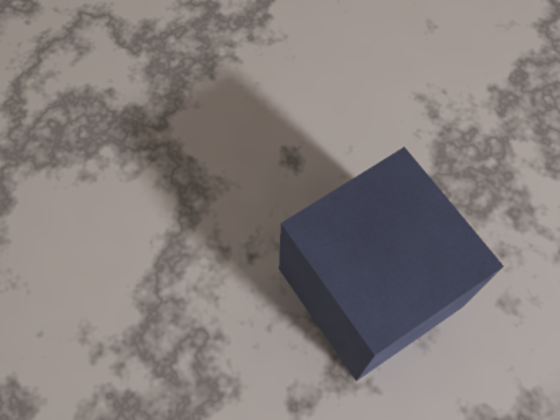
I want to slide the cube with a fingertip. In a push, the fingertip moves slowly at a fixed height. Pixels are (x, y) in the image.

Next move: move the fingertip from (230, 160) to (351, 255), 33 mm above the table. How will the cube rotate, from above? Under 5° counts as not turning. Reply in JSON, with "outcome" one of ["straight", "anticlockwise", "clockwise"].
{"outcome": "anticlockwise"}
